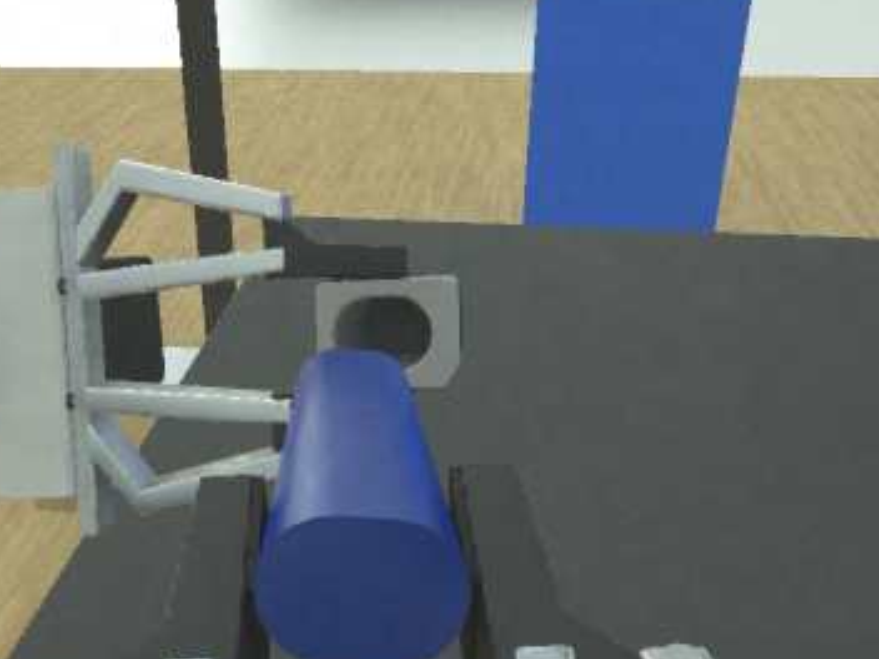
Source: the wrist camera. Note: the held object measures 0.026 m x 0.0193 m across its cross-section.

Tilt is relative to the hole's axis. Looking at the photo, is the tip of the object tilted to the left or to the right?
To the left.
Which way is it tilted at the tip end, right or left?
left
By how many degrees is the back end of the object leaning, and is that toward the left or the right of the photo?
9°, toward the right.
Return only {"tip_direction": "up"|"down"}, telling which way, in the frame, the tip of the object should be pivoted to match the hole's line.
{"tip_direction": "down"}
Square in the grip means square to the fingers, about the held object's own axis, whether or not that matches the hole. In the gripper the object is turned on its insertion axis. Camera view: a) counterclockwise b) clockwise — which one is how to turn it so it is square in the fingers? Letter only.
a
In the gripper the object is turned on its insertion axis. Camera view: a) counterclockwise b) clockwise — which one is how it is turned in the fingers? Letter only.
b
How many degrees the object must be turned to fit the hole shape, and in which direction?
6° counterclockwise
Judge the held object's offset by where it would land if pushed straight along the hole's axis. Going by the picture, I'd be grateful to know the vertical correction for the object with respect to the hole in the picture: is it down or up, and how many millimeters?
Up, 9.2 mm
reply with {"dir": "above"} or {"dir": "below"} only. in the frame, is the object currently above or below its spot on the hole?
{"dir": "below"}
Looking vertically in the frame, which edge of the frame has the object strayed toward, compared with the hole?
The bottom edge
